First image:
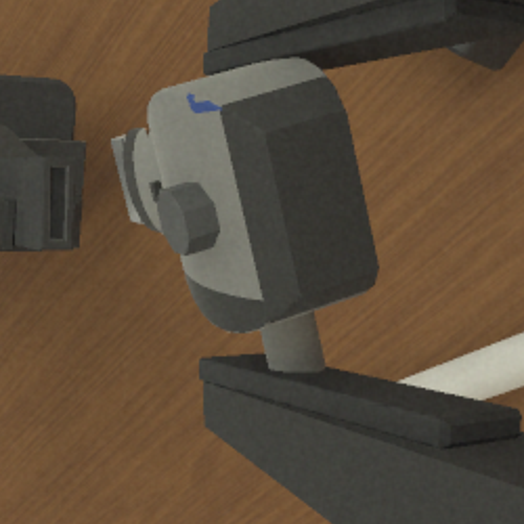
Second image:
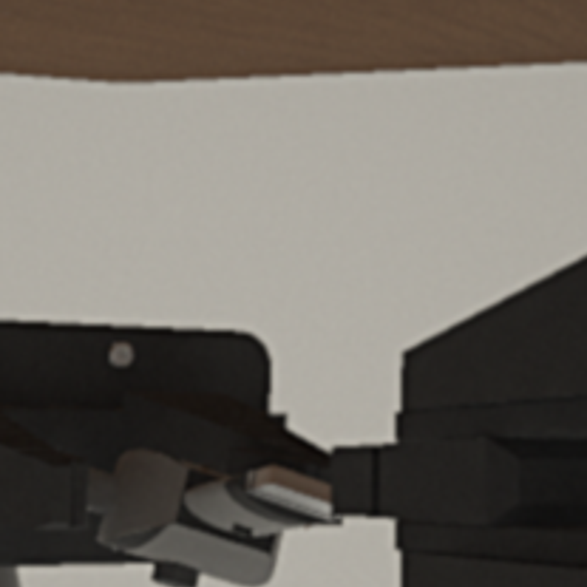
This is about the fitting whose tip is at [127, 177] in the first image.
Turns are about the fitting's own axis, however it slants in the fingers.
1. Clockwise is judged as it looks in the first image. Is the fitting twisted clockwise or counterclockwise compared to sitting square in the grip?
Counterclockwise

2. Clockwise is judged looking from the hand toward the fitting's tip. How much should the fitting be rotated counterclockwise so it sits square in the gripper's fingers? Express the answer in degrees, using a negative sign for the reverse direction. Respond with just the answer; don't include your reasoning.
-17
